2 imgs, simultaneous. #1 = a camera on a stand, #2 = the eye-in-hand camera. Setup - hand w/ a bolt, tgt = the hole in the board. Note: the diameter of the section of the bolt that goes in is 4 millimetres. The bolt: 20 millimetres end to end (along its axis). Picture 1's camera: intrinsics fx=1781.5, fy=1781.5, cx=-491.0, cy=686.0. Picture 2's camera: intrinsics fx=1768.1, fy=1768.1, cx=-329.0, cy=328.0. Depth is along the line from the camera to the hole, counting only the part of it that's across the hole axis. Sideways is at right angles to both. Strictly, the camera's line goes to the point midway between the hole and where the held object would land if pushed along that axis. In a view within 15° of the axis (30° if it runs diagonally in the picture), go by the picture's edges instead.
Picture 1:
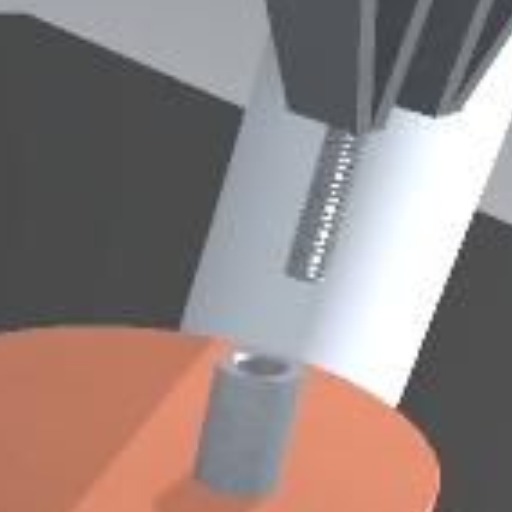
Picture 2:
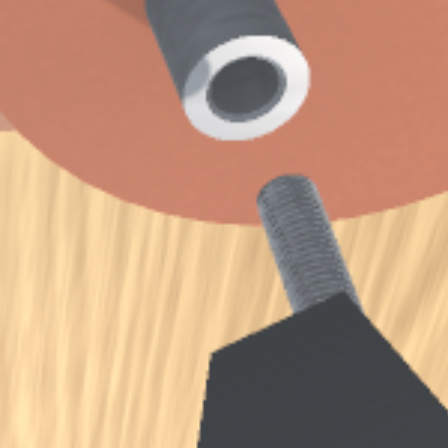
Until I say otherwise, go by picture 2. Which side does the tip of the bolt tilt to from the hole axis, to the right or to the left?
Right
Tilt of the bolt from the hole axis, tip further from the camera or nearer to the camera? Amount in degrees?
2 deg nearer
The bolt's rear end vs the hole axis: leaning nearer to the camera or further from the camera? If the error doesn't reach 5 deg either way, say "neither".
neither
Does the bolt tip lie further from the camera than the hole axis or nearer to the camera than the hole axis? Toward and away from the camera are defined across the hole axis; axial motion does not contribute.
Further
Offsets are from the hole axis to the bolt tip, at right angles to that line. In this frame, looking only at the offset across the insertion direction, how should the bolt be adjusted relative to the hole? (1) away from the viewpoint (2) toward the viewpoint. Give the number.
2
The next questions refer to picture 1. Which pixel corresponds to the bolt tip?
[304, 274]
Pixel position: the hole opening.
[261, 364]
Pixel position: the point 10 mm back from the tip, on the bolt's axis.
[334, 176]
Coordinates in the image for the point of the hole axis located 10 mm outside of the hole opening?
[282, 270]
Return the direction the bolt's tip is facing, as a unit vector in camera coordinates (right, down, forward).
[-0.02, 0.80, 0.60]
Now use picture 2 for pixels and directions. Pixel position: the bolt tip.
[286, 195]
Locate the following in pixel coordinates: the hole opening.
[246, 89]
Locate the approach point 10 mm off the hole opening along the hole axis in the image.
[284, 172]
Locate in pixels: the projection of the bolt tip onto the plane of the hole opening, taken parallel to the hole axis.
[250, 117]
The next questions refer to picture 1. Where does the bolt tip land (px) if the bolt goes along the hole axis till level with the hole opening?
[283, 361]
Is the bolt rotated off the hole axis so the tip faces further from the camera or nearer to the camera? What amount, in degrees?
1 deg further
